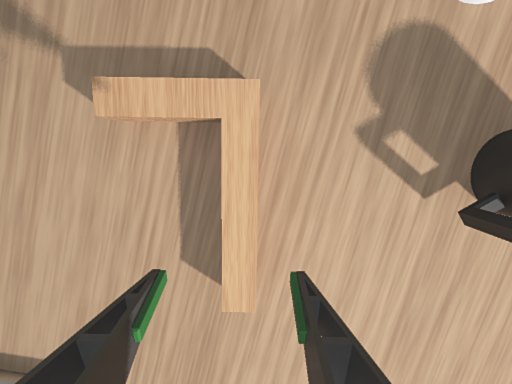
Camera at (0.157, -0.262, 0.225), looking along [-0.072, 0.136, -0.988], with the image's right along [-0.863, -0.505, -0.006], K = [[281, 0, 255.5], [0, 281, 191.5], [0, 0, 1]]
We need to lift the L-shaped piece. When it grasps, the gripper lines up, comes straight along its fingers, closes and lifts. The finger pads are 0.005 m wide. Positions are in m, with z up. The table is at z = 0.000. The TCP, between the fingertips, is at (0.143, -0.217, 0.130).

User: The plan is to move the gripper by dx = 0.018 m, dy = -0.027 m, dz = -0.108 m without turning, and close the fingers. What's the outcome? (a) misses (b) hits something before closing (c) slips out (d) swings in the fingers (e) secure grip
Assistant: e
